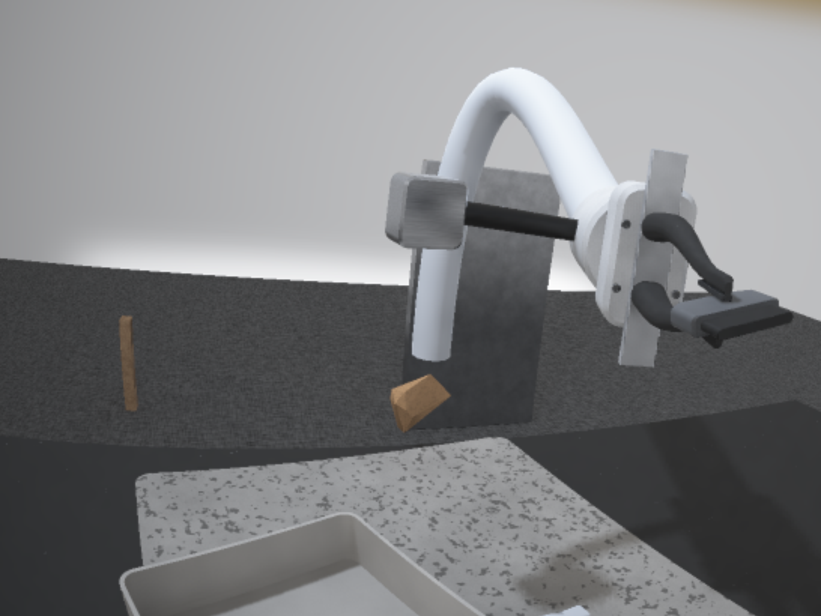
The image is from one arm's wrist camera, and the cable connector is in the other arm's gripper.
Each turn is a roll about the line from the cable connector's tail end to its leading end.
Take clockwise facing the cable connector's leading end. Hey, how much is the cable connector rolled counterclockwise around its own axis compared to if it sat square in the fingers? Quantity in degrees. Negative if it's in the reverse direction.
13
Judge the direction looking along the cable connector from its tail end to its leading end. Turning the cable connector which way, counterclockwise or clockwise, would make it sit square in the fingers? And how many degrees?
Counterclockwise, 13°
